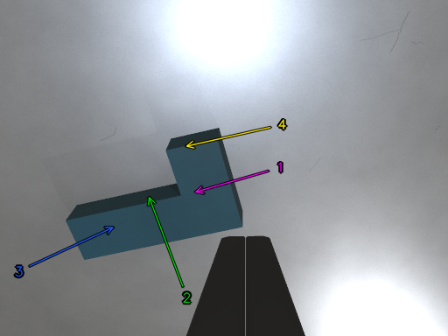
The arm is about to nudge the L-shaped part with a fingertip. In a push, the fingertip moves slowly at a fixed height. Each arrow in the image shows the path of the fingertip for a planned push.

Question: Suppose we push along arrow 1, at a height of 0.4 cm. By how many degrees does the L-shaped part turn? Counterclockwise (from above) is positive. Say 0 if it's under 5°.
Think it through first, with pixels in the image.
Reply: The push goes from (268, 170) to (195, 191).
In the image, it goes mostly left.
The center of mass is at (166, 204). Projected to the push's height, it's at (168, 200).
The push's line passes through the center of mass.
Pushing left, through the center of mass, slides it with almost no turn.
Answer: 0
